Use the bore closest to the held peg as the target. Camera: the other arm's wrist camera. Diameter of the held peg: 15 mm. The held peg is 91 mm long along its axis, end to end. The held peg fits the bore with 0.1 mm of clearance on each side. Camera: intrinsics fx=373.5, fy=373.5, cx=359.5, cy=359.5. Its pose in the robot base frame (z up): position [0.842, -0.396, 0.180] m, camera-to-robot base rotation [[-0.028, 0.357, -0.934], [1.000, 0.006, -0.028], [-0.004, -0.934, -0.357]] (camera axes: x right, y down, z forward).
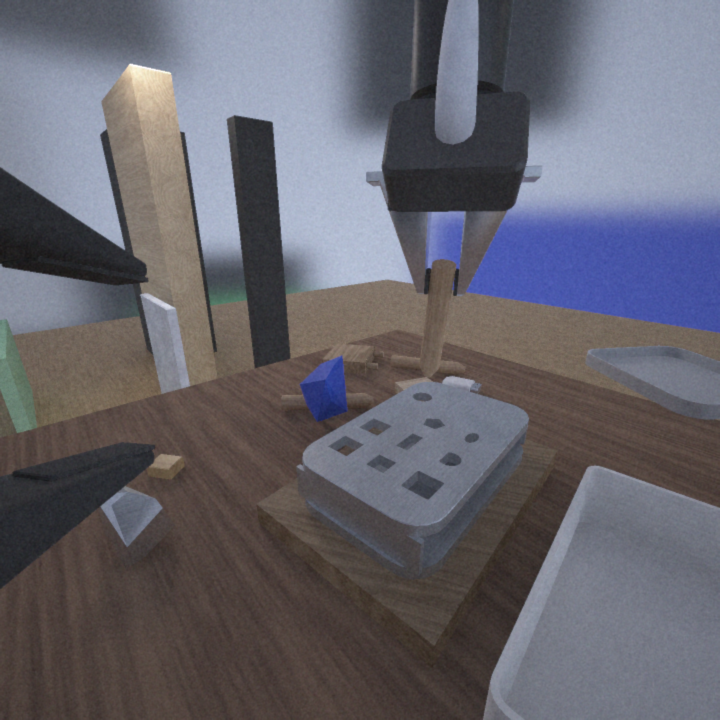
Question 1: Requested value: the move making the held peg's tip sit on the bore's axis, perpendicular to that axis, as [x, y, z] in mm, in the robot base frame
[3.6, -4.0, 0.0]
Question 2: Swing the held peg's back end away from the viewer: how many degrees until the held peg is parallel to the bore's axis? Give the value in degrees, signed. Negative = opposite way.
17.6
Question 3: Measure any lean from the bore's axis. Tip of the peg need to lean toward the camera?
Yes
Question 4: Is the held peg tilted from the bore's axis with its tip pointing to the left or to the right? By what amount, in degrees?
3.3 deg left
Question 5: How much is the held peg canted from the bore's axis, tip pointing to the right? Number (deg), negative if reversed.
-3.3
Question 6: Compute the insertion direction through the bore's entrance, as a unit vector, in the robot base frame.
[0.00, 0.00, -1.00]
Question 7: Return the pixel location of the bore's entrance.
(422, 396)
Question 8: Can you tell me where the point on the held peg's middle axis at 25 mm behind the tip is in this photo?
(431, 349)
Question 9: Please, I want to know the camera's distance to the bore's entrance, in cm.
29.8 cm
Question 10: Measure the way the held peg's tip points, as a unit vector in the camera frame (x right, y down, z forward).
[0.00, 0.78, 0.63]
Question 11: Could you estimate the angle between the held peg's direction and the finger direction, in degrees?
21.4
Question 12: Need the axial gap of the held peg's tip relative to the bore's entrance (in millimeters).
17
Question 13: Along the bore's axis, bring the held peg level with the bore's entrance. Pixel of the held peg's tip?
(426, 394)
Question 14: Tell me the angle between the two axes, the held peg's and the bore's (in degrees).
17.9
